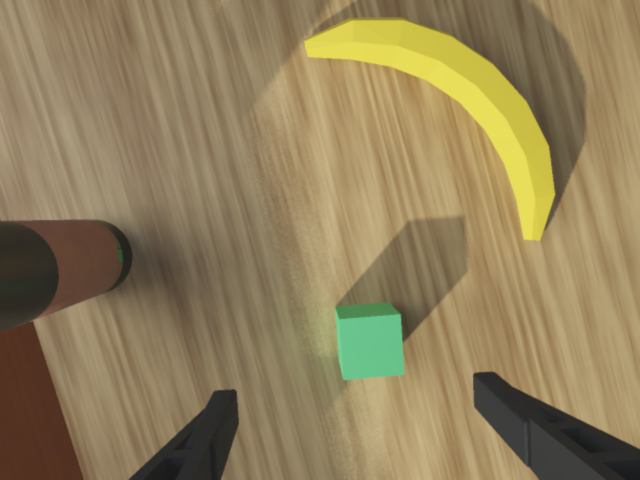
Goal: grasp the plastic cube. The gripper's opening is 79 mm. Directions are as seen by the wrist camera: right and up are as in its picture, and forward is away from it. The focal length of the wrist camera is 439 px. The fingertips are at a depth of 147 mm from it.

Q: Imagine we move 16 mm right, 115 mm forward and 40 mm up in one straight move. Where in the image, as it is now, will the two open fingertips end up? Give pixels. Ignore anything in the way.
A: (301, 265) and (432, 257)

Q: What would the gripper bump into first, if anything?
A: Nothing
